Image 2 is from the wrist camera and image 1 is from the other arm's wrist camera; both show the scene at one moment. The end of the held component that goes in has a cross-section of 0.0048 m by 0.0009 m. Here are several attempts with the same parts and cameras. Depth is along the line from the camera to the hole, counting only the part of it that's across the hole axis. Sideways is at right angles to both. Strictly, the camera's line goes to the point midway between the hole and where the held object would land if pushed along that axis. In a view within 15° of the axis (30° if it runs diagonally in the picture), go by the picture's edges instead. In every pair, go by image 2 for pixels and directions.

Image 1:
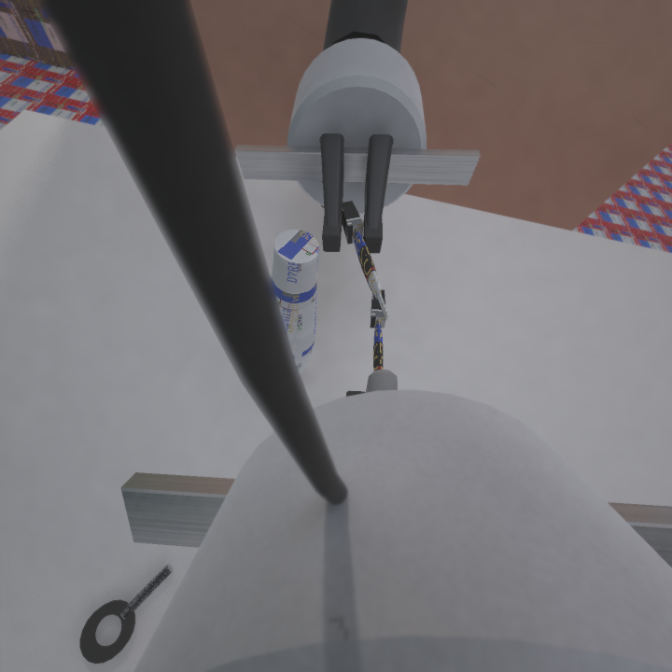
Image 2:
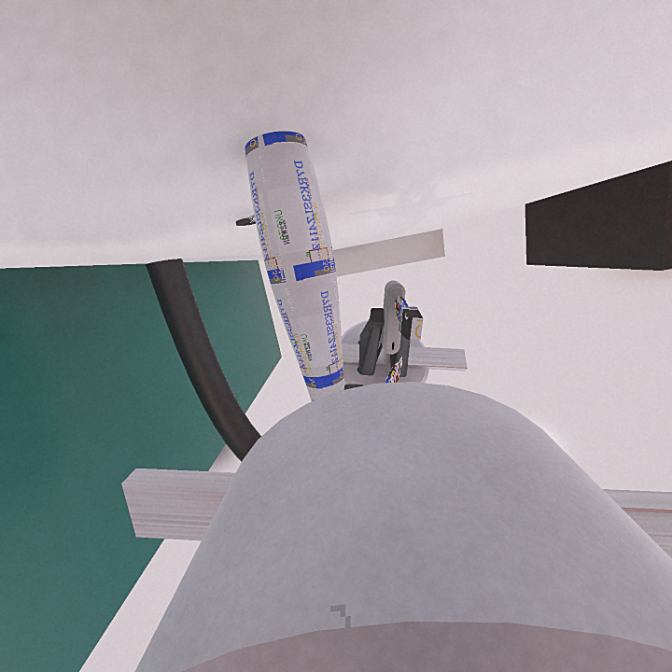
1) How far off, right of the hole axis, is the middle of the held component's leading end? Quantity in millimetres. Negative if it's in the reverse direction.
+1.4
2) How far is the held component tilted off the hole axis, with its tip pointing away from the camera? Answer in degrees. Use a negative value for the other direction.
+7
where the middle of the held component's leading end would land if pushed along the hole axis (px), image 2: (395, 345)

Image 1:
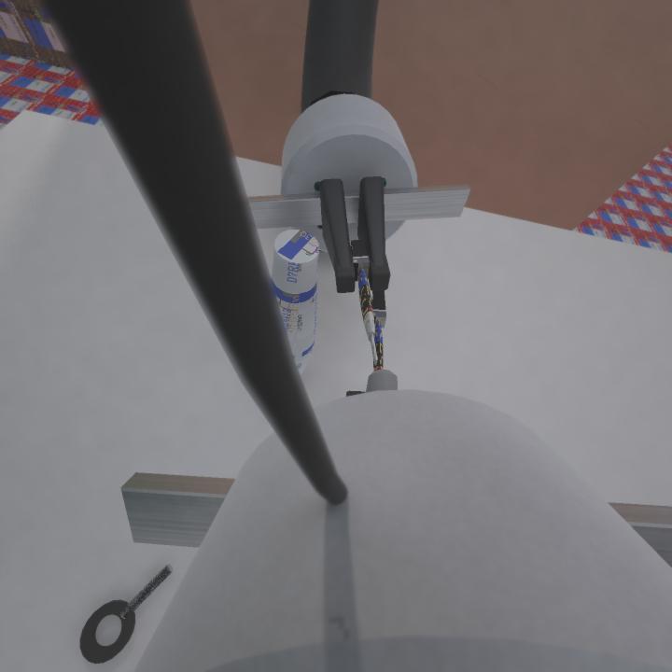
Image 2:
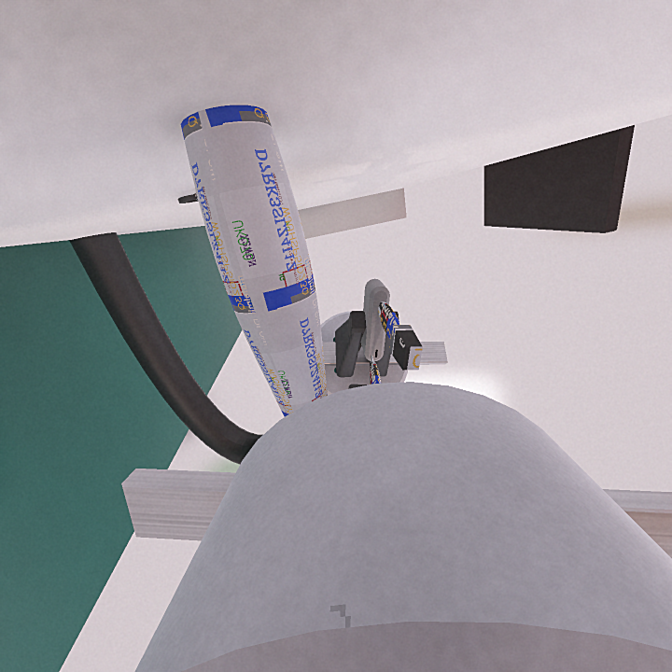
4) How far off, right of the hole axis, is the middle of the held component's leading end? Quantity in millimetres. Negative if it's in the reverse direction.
-3.5
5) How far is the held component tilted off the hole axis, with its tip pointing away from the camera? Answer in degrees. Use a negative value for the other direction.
+10
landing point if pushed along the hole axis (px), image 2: (370, 355)

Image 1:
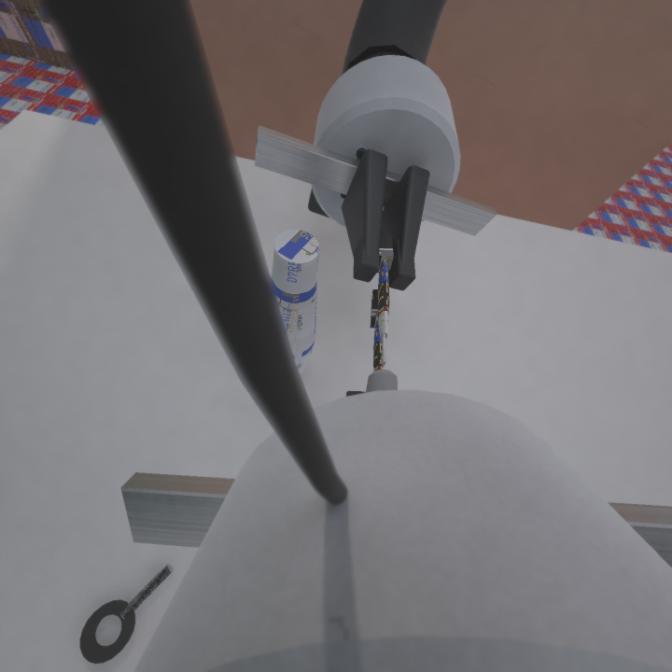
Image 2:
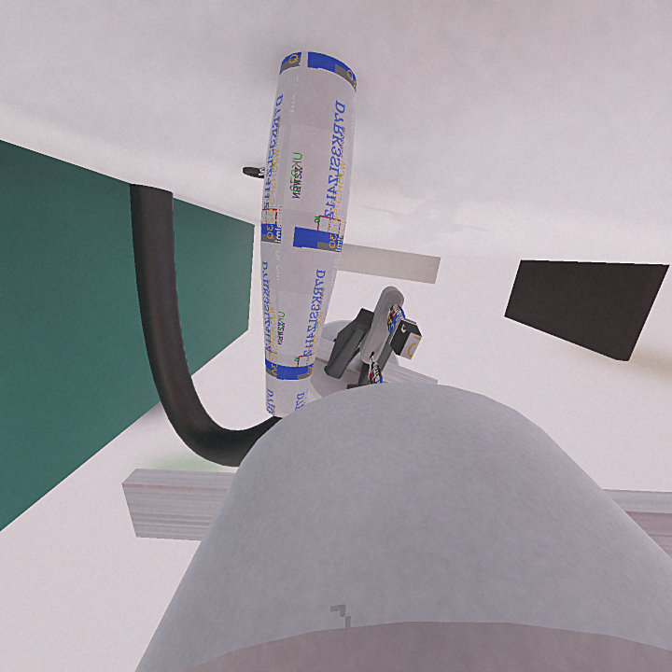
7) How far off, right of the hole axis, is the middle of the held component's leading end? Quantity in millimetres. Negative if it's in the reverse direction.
-0.8
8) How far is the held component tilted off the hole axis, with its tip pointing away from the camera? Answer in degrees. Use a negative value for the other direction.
0
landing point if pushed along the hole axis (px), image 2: (370, 357)

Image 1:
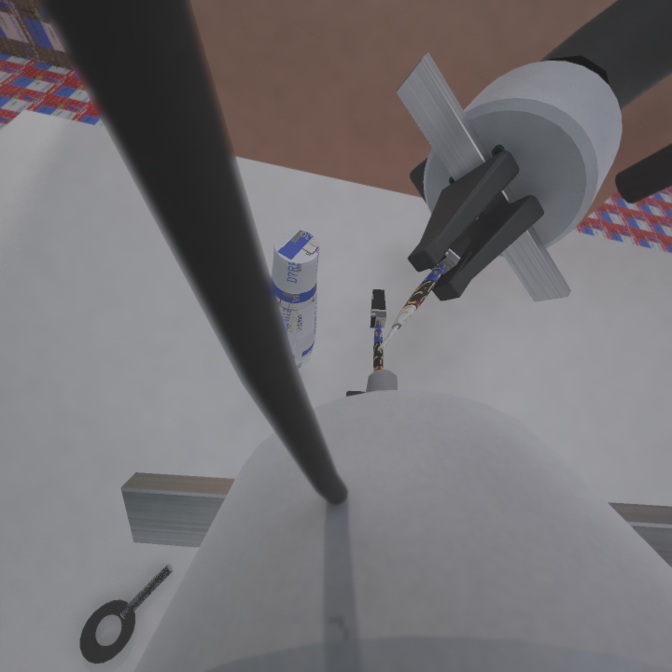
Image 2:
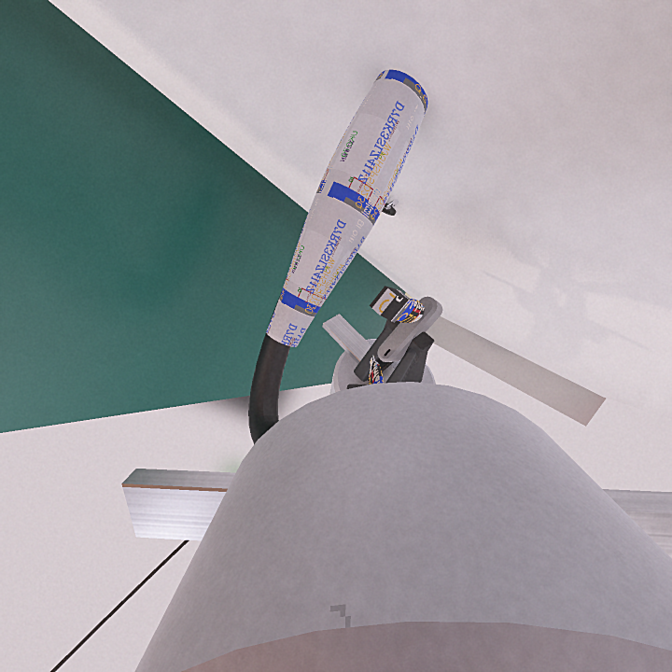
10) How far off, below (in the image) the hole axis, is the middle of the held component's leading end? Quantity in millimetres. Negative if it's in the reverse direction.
+3.3
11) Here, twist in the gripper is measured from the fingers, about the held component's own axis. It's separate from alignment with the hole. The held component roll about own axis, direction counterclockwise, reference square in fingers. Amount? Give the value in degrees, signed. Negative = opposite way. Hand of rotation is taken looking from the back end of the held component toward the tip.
-16
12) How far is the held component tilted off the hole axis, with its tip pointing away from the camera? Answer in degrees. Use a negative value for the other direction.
+26
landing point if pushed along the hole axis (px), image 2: (376, 358)
